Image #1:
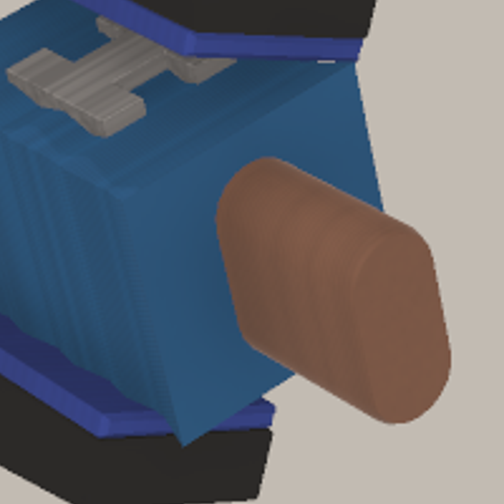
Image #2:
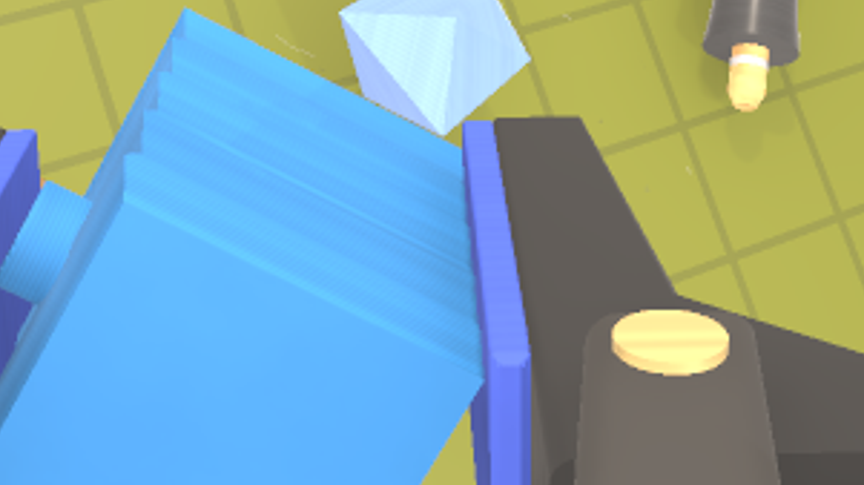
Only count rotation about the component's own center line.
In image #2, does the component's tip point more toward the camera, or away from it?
Away

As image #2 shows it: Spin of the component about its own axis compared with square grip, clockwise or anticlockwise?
Clockwise

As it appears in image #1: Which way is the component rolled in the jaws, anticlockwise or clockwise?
Anticlockwise

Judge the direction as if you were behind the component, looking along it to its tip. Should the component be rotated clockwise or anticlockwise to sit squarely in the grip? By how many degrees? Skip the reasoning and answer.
Anticlockwise, 30°

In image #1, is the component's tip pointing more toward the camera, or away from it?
Toward

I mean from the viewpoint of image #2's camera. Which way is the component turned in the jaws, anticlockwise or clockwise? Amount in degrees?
Clockwise, 30°
